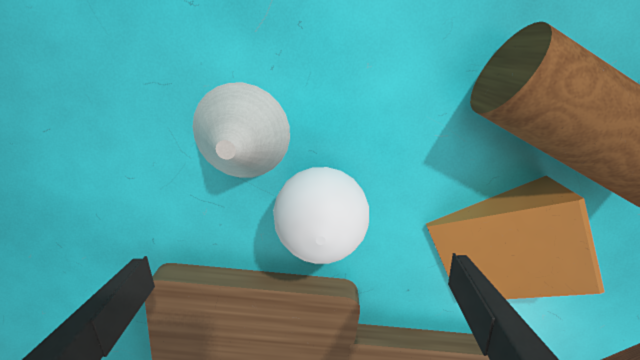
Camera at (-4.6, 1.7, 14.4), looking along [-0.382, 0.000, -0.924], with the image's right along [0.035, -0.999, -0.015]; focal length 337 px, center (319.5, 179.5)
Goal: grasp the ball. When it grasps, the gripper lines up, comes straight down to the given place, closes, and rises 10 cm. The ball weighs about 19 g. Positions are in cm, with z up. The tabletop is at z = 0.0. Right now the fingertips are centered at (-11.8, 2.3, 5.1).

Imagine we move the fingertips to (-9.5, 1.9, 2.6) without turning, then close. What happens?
It slips out as the fingers close.

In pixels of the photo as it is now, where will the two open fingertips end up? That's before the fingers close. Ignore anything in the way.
(183, 182) and (449, 178)

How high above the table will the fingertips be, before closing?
2.6 cm

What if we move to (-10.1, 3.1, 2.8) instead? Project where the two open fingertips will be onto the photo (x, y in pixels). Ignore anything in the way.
(152, 197) and (417, 193)

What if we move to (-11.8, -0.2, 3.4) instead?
(237, 247) and (502, 244)

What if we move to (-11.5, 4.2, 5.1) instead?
(94, 261) and (395, 258)

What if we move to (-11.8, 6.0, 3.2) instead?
(79, 236) and (337, 233)

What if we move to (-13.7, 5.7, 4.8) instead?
(71, 305) and (346, 303)

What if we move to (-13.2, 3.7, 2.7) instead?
(150, 262) and (391, 260)

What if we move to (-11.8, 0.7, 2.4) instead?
(220, 232) and (467, 229)
